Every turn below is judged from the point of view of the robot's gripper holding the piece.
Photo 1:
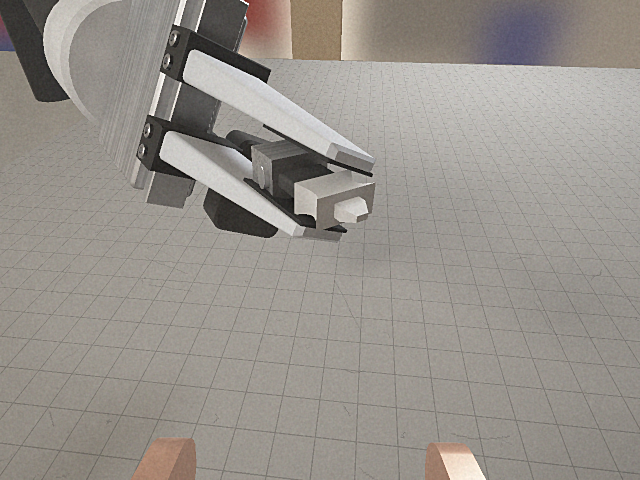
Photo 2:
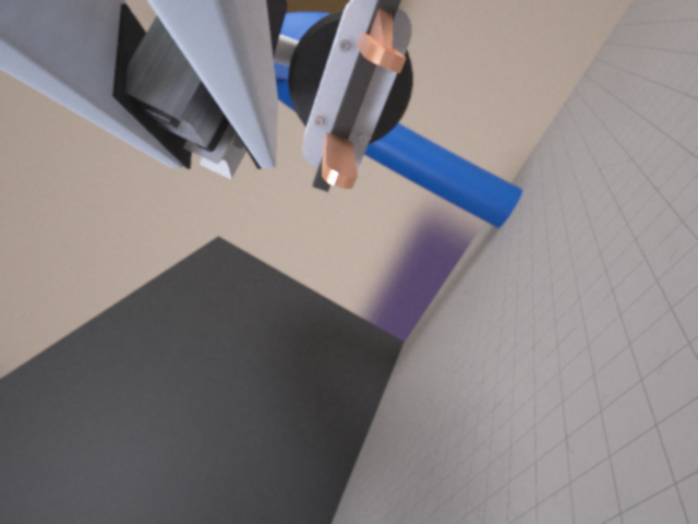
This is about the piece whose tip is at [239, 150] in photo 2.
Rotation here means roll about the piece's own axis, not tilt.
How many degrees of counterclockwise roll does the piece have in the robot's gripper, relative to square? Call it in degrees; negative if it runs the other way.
-25.9
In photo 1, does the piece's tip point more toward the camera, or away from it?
Toward
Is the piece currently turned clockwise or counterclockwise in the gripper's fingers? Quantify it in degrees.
25.9° clockwise
